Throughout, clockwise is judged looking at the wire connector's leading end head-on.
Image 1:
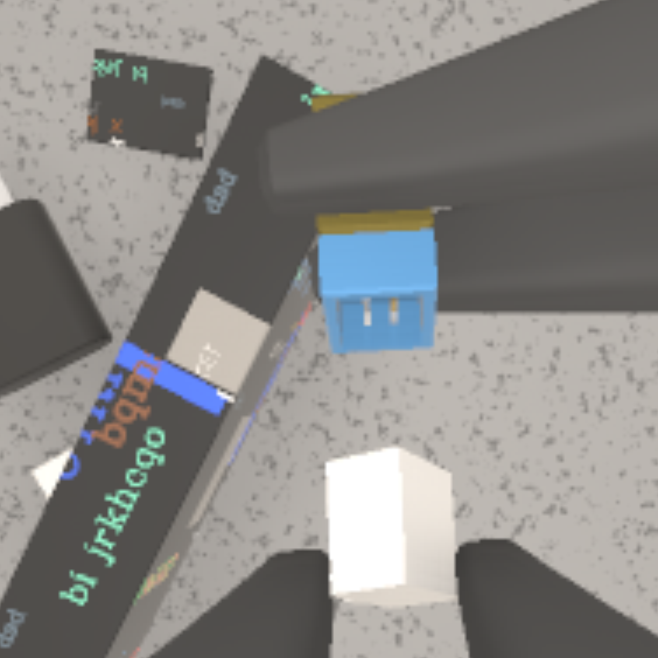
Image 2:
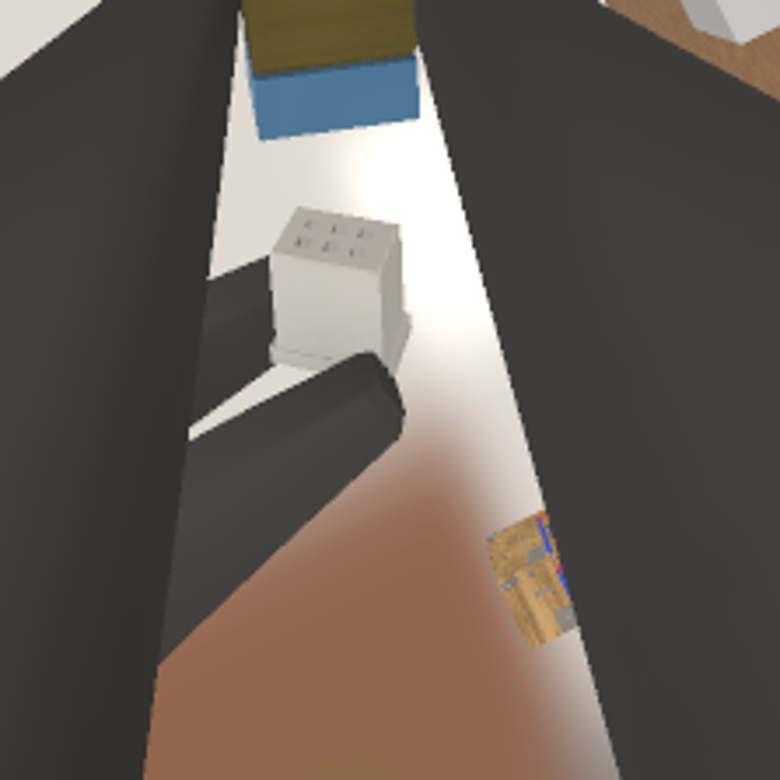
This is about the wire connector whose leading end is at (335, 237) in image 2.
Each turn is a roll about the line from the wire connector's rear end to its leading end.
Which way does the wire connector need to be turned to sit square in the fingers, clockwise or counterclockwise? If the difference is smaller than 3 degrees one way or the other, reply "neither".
Counterclockwise
